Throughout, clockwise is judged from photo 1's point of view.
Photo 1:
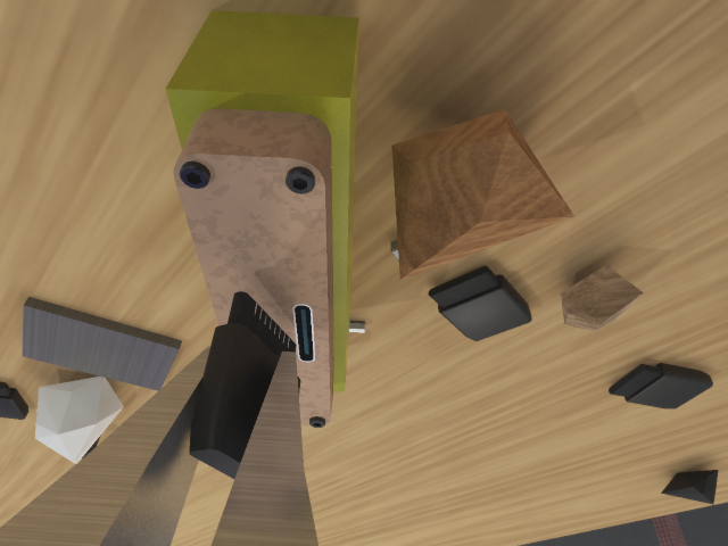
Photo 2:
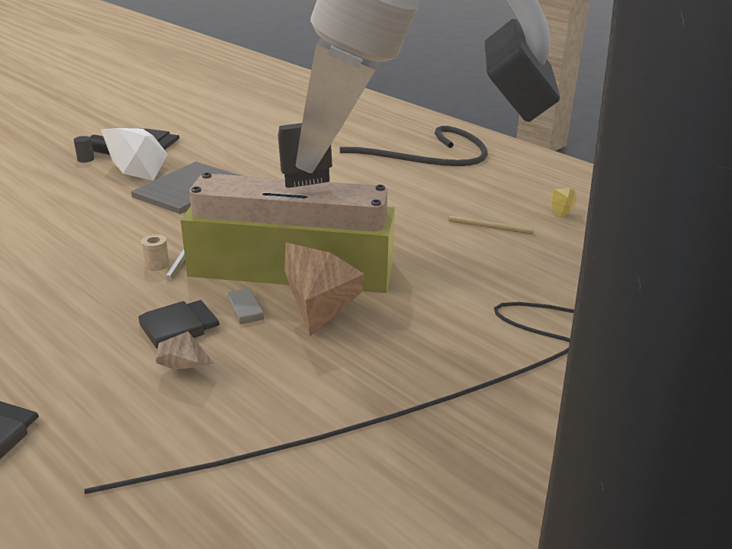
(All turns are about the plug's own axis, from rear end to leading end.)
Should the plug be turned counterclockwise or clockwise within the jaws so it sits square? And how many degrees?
Clockwise, 24°

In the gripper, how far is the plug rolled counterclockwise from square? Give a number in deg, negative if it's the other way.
24

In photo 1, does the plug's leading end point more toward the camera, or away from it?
Away
